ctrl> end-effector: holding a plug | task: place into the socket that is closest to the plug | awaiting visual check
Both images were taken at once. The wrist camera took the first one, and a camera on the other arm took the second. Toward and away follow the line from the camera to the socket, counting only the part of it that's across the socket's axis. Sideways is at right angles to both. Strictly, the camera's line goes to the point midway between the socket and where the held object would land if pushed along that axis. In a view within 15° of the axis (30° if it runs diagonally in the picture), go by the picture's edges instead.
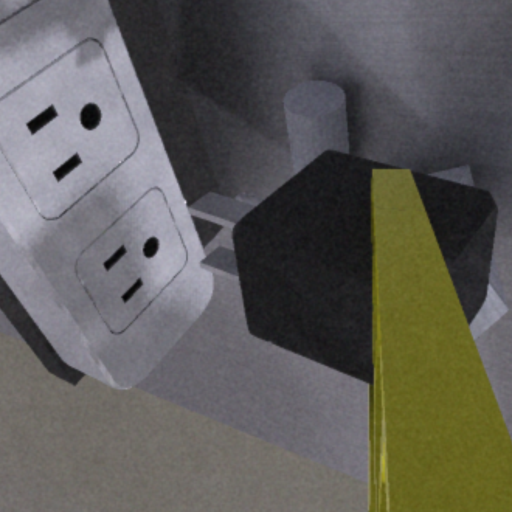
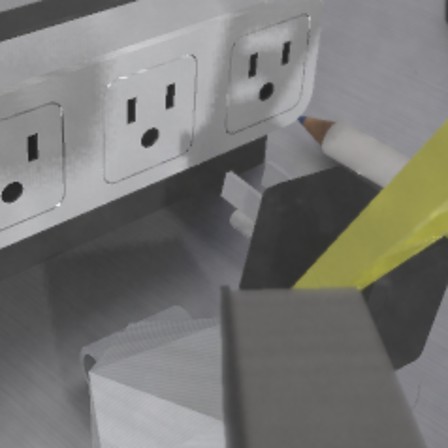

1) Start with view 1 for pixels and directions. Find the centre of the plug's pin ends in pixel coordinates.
[220, 217]
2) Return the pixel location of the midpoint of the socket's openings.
[72, 130]
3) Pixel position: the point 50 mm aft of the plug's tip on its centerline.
[451, 294]
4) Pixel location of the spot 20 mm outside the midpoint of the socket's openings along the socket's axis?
[138, 151]
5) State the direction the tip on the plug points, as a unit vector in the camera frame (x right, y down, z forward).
[-0.86, -0.30, 0.40]
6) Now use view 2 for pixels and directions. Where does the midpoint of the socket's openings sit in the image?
[150, 119]
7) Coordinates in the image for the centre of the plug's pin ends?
[241, 195]
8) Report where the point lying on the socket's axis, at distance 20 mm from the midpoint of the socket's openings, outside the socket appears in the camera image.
[197, 155]
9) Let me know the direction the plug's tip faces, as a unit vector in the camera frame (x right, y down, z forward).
[-0.65, -0.48, 0.60]
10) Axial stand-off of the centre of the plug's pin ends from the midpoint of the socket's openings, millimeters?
43.7 mm
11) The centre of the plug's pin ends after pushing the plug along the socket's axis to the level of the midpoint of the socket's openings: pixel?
[132, 111]
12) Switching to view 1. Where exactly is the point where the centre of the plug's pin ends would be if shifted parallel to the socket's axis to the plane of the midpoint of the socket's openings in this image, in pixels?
[67, 165]
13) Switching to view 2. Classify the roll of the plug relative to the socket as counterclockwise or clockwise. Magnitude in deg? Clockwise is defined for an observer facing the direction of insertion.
clockwise, 10°
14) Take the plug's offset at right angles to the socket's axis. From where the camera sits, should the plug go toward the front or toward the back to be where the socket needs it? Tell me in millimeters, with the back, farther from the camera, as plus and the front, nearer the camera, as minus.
+7.6 mm
